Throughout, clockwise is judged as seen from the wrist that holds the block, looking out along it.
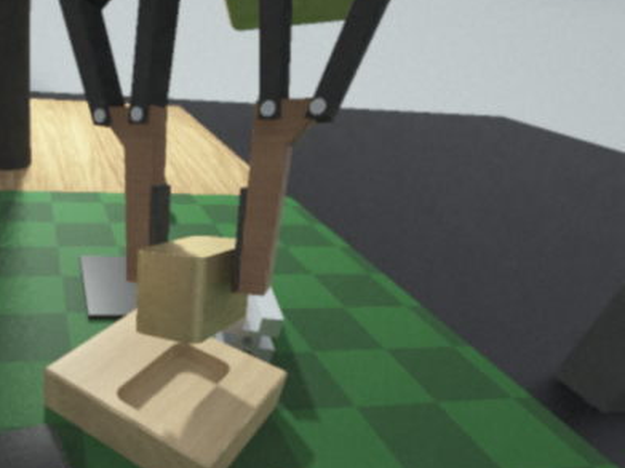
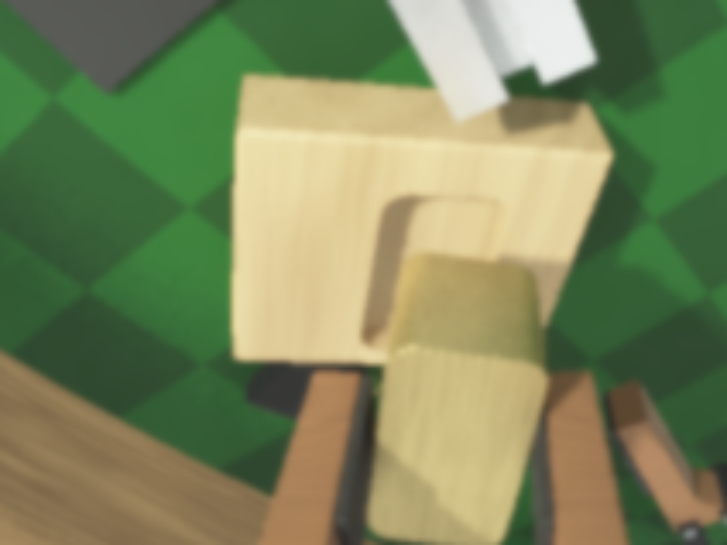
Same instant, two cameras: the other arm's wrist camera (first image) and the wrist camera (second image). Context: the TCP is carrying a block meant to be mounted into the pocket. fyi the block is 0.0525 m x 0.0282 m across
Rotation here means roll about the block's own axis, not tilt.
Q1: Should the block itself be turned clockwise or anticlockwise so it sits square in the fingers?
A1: anticlockwise
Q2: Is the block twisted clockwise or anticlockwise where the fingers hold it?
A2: clockwise
